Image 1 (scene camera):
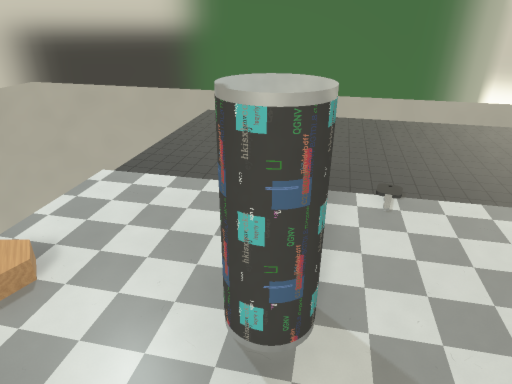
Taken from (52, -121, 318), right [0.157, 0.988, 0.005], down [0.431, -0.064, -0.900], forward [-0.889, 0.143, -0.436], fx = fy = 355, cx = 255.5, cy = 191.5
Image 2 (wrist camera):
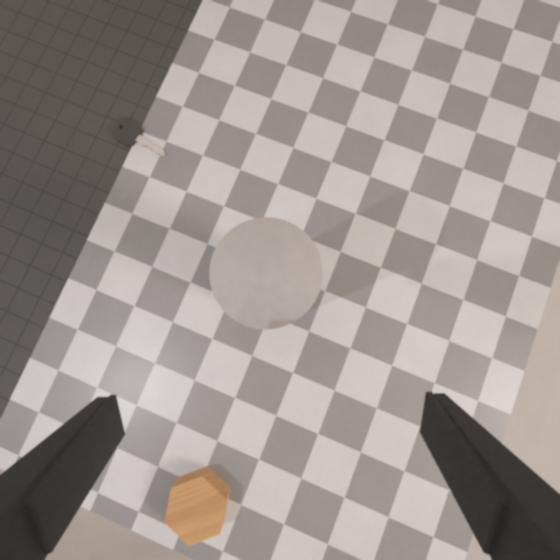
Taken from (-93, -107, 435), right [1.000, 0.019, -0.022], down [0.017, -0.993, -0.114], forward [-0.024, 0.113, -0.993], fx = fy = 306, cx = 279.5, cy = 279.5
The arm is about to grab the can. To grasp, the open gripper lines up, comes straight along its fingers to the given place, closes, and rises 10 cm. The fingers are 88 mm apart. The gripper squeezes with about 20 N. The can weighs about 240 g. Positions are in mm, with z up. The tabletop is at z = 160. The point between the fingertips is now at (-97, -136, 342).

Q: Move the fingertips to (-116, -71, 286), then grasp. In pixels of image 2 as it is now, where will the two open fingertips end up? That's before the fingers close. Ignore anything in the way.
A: (153, 243) and (329, 239)

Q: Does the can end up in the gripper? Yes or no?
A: Yes

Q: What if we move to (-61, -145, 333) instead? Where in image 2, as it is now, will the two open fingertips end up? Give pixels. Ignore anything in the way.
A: (247, 437) and (529, 435)
